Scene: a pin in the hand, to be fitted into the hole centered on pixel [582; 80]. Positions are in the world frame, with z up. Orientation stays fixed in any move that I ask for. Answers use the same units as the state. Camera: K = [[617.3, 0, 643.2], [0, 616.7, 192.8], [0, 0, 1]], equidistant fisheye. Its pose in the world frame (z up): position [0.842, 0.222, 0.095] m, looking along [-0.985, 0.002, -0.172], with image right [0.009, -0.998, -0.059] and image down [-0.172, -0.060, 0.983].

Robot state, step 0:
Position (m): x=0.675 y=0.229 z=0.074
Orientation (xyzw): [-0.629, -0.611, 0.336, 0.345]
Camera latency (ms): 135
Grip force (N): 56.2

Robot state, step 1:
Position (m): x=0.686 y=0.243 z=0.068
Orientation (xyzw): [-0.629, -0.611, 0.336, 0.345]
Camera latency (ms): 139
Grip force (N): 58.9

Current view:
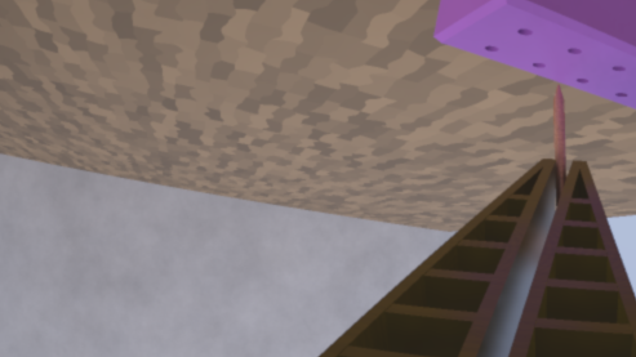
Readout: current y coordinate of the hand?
0.243 m

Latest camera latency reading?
139 ms
